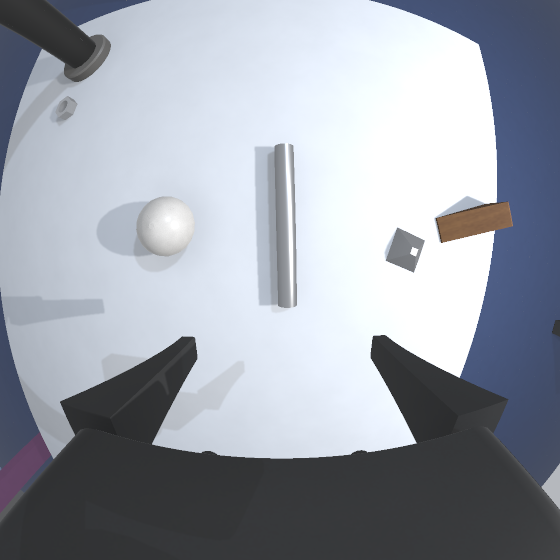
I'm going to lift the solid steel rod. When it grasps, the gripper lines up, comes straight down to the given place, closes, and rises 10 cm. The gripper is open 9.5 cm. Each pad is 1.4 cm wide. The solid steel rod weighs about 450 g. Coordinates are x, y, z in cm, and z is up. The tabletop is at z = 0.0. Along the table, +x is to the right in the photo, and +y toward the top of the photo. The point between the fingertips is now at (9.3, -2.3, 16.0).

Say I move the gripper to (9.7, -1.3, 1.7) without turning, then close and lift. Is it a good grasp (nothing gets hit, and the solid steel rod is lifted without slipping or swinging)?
No

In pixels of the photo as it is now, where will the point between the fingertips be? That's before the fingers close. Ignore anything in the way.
(287, 280)

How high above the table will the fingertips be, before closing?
1.7 cm

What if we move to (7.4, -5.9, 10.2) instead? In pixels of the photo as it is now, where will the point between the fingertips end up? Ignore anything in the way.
(260, 358)

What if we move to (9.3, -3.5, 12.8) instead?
(283, 345)

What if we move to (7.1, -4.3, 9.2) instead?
(256, 335)

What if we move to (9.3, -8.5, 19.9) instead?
(283, 482)

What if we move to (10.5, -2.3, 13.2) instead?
(303, 330)

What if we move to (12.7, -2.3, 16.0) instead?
(348, 348)

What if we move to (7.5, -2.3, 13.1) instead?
(255, 329)

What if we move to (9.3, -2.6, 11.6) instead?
(283, 325)
